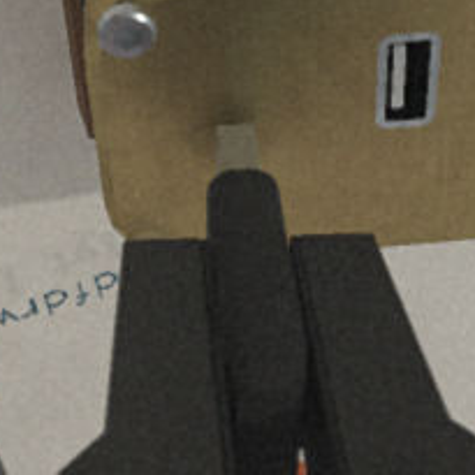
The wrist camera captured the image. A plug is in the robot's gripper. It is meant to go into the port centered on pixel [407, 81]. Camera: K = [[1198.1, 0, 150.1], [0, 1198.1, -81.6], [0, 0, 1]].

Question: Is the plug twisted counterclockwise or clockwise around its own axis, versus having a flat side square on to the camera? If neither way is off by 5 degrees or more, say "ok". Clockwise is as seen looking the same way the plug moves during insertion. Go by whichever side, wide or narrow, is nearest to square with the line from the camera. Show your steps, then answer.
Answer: Across its leading end, its midline runs from (215, 166) to (252, 165)
Square to the camera, that would run from (215, 167) to (252, 163)
So it's rolled about 7° clockwise
Answer: Clockwise
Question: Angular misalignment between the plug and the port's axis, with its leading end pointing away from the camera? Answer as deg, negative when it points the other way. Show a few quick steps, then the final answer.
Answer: Leading end at (233, 165)
30 mm back along its center line: (255, 342)
If it were straight, that would be at (264, 383)
The difference has a component of 36.5 px towards the camera
At about 6.33 px/mm, that's 36.5 / 6.33 = 5.8 mm
Its rear end leans asin(5.8 / 30) = 11° that way, so its leading end points away from the camera
Answer: 11
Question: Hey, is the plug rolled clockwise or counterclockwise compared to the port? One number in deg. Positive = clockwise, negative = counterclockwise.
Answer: 4
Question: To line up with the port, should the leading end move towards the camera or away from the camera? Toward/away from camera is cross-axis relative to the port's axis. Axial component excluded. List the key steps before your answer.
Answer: Leading end at (233, 165), port at (407, 81)
Gap along the axis ≈ 2.9 mm
Pushed straight in, it lands at (231, 148)
Its miss has a component of 28.5 px away from the camera
Scale that way ≈ 6.03 px/mm
Offset = 28.5 / 6.03 = 4.7 mm
Answer: Towards
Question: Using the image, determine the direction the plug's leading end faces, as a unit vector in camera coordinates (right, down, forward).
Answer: [-0.01, -0.39, 0.92]
